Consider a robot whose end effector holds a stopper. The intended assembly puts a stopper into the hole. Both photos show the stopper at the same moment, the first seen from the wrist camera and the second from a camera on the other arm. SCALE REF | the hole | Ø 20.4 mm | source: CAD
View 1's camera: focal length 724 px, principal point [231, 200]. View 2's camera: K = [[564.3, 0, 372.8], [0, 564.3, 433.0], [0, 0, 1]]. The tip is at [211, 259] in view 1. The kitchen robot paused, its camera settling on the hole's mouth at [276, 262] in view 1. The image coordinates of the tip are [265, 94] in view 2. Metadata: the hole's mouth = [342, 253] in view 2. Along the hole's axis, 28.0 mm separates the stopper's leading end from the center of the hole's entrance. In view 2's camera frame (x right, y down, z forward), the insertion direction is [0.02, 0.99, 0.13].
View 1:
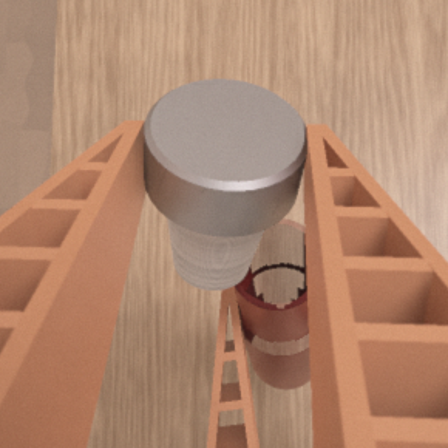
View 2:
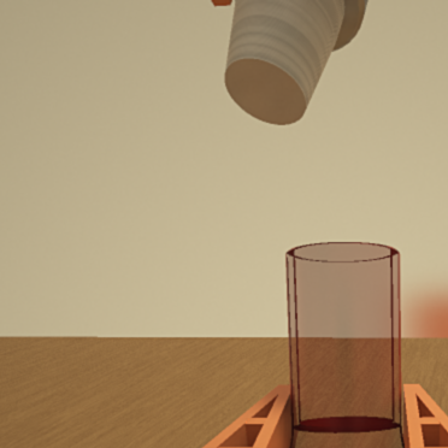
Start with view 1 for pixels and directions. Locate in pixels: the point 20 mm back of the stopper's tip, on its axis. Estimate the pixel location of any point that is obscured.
[219, 191]
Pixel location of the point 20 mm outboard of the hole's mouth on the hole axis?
[273, 234]
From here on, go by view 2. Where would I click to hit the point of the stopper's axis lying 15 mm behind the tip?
[284, 28]
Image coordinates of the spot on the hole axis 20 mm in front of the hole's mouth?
[340, 150]
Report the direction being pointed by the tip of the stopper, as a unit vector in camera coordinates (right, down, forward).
[-0.21, 0.96, -0.19]
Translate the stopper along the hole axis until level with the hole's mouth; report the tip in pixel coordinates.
[271, 248]
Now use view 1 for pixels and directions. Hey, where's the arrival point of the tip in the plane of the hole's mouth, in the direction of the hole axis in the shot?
[224, 296]
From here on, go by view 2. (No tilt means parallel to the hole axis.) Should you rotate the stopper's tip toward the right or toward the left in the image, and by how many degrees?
Toward the right, 15°
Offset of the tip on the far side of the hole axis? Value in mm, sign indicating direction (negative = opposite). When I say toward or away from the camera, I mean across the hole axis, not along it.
-5
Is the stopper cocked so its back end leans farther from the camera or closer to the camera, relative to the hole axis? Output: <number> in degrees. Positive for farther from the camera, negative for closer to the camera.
18
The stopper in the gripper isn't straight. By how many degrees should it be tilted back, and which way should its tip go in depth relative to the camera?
18°, tip away from the camera
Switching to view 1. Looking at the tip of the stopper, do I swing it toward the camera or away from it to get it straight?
Away
